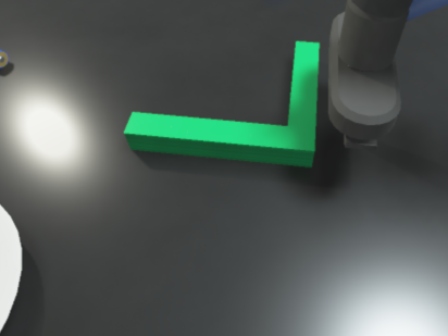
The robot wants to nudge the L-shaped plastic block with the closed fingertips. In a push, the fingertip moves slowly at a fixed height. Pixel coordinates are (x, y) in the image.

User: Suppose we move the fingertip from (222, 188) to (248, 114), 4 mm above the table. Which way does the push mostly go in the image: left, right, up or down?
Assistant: up

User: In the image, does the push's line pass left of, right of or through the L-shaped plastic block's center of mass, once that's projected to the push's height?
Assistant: Left of it

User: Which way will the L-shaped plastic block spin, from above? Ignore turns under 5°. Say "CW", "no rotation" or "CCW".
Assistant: CW
